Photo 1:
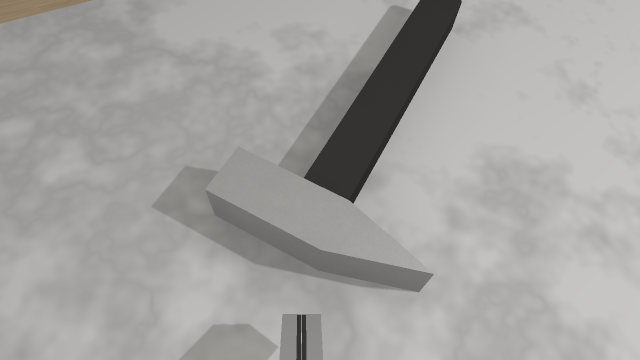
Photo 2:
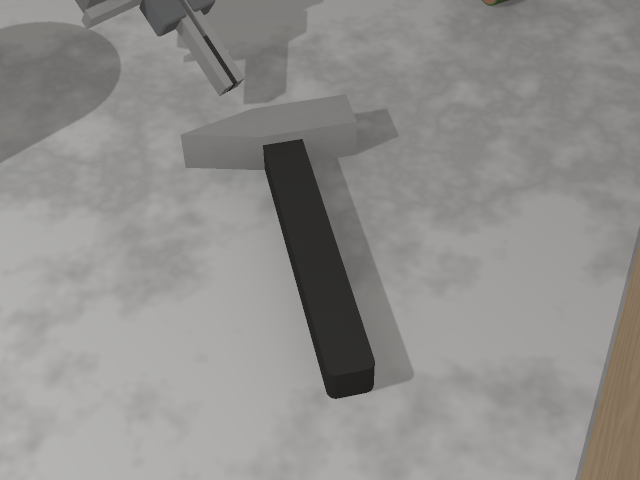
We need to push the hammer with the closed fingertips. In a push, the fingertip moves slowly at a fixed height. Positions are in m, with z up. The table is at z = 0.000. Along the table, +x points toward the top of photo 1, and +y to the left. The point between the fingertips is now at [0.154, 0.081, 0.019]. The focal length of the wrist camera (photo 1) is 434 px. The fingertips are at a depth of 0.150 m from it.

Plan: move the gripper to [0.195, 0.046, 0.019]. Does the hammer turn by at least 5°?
Yes
